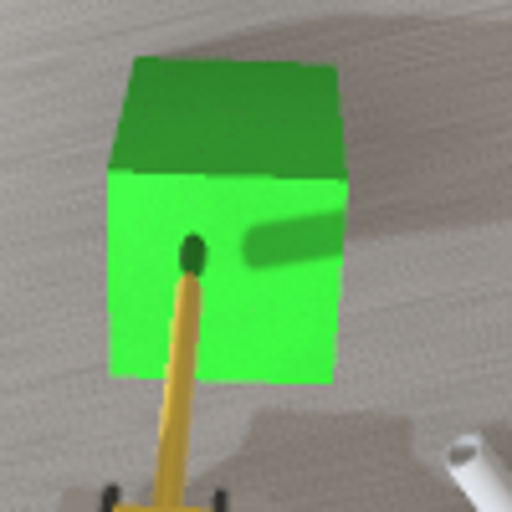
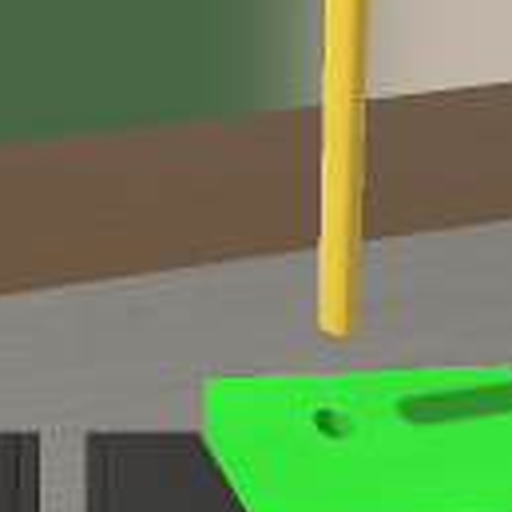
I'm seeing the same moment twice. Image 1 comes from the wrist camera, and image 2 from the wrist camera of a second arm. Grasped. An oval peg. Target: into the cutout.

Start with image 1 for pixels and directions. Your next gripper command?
It's lined up and straight, so guide it straight in.
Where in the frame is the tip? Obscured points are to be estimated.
(189, 296)
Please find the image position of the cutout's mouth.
(193, 257)
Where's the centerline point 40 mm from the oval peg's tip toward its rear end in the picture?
(171, 469)
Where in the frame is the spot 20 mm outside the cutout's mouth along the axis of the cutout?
(186, 328)
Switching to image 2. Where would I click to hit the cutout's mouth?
(335, 422)
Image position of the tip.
(337, 325)
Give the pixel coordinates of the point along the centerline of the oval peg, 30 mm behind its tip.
(346, 25)
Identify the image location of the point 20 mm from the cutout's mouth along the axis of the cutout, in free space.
(340, 242)
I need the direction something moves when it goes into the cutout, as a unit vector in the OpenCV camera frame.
[0.06, 0.90, 0.44]
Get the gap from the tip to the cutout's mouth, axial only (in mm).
11 mm
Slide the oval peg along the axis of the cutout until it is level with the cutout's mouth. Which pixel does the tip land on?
(334, 422)
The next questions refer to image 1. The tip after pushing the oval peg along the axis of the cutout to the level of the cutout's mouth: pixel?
(193, 257)
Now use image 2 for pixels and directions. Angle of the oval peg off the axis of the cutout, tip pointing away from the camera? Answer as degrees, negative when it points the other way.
0
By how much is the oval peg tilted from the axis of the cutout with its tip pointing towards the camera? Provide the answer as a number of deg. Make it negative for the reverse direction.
0
